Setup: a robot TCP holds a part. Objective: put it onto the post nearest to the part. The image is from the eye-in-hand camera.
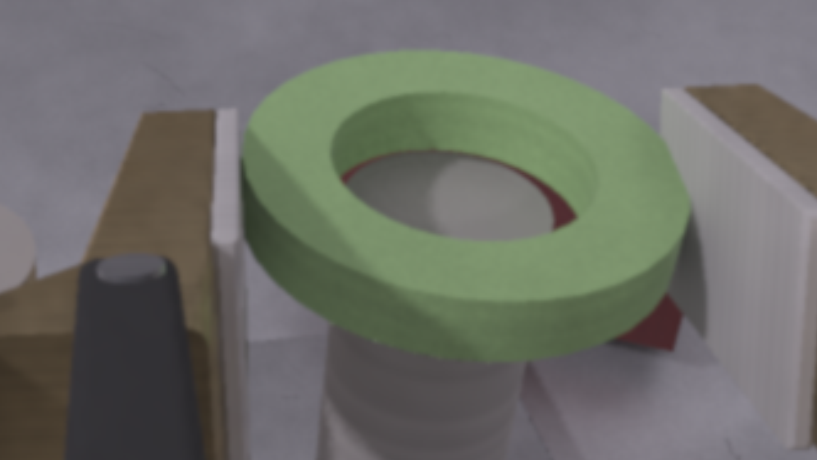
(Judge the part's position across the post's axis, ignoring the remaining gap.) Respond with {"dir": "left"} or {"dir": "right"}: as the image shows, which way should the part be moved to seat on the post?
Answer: {"dir": "left"}

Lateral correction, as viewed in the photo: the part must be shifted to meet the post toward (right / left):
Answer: Left

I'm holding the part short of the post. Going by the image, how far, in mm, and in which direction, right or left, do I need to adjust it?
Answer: 0.9 mm, left

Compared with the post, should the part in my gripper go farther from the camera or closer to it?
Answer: It should go farther from the camera.

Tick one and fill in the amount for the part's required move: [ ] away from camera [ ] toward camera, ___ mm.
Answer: Away from camera, 4.7 mm
